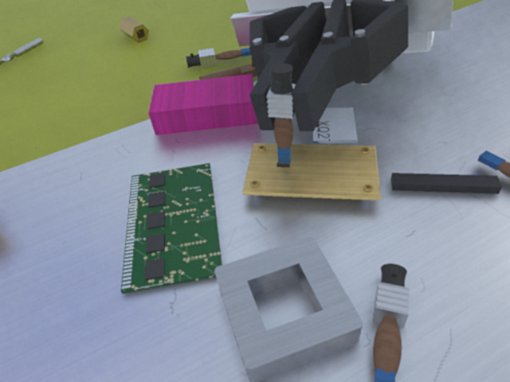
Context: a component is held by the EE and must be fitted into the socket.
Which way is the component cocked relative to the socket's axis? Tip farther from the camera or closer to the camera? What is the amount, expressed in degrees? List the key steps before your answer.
If it were straight, the component would be seen about 49° from end-on
It's seen about 49° from end-on
Its rear end leans 49 - 49 = 0°
Final answer: 0 deg
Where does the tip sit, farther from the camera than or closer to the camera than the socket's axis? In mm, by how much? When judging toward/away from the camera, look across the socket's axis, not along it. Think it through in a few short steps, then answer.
Tip at (284, 161), socket at (283, 164)
Gap along the axis ≈ 2.9 mm
Pushed straight in, it lands at (285, 166)
Its miss has a component of 1.8 px closer to the camera
Scale that way ≈ 1.31 px/mm
Offset = 1.8 / 1.31 = 1.4 mm
Final answer: Closer, 1.4 mm
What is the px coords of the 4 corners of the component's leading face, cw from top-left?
(279, 159), (291, 160), (290, 164), (278, 163)
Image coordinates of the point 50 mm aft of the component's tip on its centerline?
(280, 70)
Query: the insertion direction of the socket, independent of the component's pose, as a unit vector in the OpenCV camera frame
[0.08, 0.71, 0.70]
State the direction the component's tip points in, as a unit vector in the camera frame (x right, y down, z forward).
[0.08, 0.71, 0.70]
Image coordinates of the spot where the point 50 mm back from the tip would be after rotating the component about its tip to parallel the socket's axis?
(280, 70)
